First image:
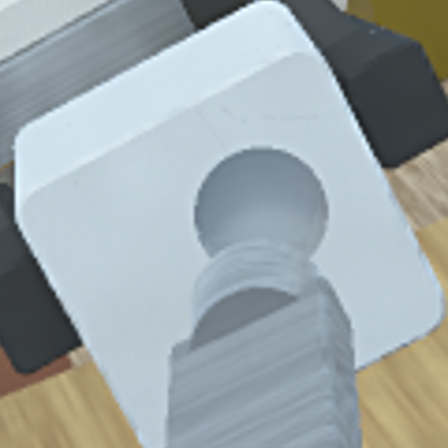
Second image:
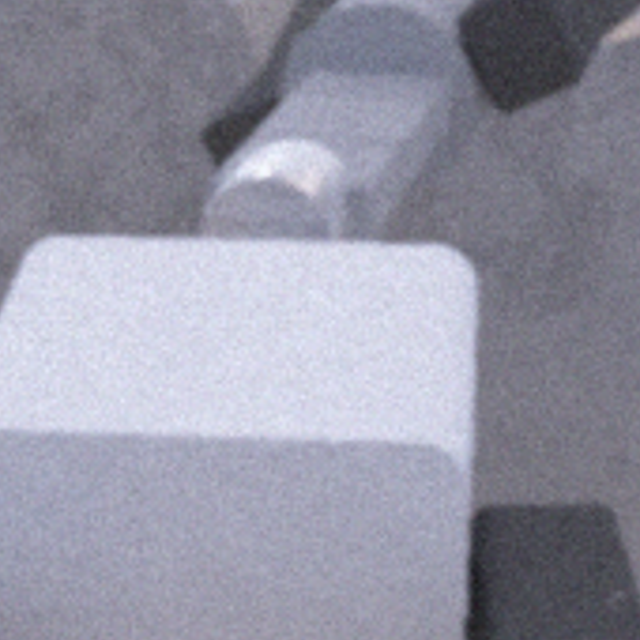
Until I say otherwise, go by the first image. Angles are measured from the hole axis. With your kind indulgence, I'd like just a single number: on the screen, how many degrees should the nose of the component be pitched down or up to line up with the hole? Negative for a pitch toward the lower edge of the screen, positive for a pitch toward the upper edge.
-8°
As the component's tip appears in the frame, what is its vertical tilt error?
Tip tilted up
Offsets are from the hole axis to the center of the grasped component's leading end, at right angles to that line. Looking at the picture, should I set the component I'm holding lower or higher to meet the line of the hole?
higher
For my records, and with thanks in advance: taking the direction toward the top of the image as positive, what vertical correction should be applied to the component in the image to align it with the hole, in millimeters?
+0.9 mm
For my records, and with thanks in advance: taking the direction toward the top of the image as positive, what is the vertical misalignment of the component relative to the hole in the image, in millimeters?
-0.9 mm
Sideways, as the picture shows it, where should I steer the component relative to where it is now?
Further right
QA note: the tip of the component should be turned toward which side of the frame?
Left
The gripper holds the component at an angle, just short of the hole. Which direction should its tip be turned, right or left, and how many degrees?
Left, 5 degrees
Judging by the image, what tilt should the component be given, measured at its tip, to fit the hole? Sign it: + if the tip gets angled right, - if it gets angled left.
-5°
